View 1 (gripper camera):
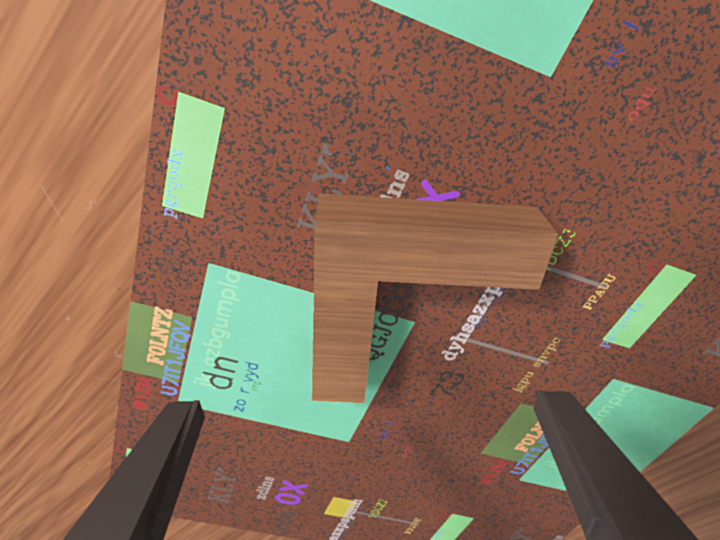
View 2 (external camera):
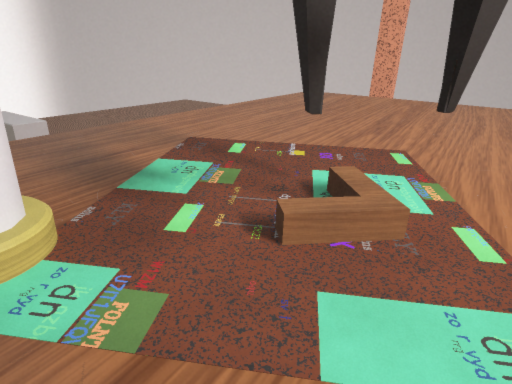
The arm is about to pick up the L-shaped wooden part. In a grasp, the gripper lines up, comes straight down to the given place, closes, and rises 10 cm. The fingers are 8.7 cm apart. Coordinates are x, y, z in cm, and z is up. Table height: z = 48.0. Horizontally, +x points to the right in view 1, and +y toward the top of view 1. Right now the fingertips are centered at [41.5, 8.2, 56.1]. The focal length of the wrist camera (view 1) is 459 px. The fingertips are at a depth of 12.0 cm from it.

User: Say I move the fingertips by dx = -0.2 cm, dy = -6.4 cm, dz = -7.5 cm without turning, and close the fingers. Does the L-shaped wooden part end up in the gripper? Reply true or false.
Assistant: true

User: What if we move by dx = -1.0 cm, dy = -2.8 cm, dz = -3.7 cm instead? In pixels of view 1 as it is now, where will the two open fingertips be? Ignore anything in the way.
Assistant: [218, 379] and [458, 373]
